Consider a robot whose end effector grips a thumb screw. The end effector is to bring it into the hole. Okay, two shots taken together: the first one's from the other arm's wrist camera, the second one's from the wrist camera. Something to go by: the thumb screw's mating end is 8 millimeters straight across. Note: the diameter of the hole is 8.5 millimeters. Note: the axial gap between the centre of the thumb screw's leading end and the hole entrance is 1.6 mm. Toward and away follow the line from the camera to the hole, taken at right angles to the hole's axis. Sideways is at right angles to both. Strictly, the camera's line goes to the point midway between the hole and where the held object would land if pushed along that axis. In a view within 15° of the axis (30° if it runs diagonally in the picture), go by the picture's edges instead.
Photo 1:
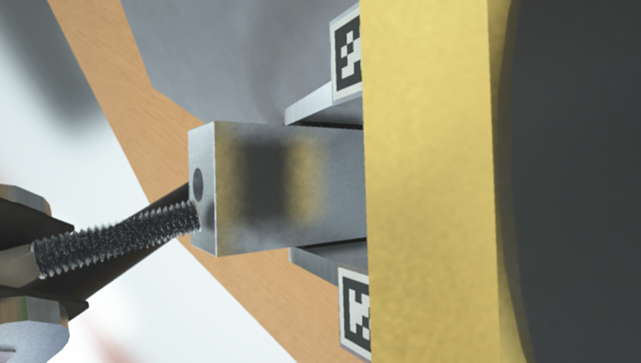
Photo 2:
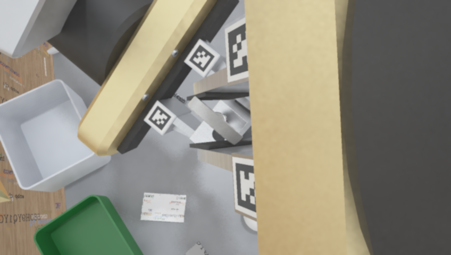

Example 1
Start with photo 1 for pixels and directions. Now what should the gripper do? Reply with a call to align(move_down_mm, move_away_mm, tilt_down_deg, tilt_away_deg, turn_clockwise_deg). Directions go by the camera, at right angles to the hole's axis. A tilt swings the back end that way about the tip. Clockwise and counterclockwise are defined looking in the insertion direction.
align(-7.2, 4.0, -12, -7, 0)
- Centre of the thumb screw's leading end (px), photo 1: [197, 215]
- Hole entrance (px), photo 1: [197, 185]
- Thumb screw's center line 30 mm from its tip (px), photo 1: [44, 257]
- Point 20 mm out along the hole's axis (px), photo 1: [104, 187]
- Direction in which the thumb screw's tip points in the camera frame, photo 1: [0.86, -0.24, 0.46]
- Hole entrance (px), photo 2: [219, 134]
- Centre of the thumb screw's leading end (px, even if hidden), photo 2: [220, 120]
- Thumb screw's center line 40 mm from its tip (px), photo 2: [215, 120]
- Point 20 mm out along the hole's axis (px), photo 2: [208, 140]
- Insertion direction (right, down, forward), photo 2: [0.25, -0.12, 0.96]
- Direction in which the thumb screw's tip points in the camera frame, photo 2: [0.03, -0.02, 1.00]
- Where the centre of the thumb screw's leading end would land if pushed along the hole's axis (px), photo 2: [220, 120]
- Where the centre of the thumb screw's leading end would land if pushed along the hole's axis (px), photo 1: [204, 214]
